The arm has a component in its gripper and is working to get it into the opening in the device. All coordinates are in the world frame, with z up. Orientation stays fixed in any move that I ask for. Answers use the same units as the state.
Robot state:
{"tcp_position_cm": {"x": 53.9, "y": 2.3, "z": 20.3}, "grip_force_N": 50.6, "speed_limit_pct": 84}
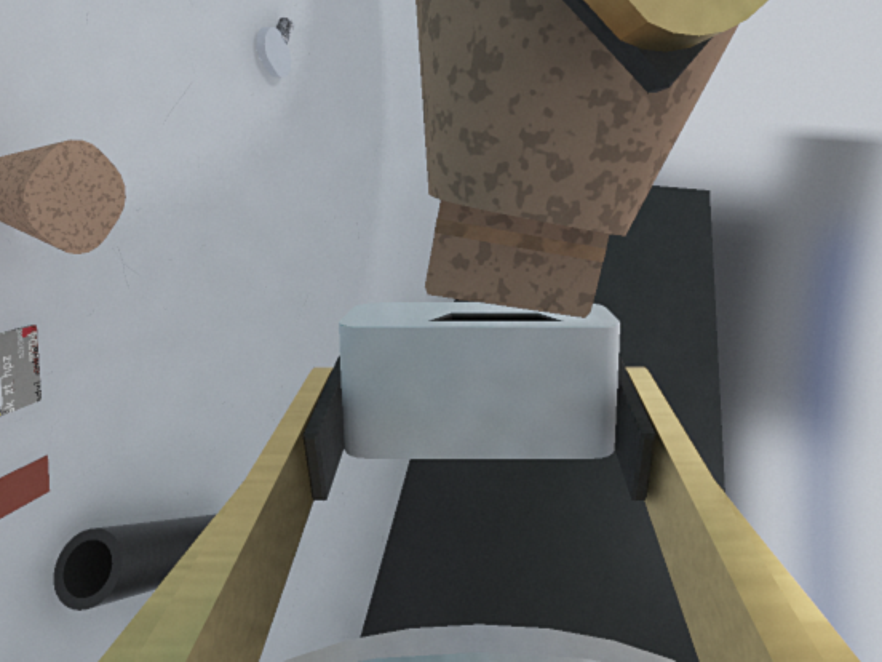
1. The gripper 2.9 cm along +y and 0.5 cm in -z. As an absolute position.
{"x": 53.9, "y": 5.2, "z": 19.8}
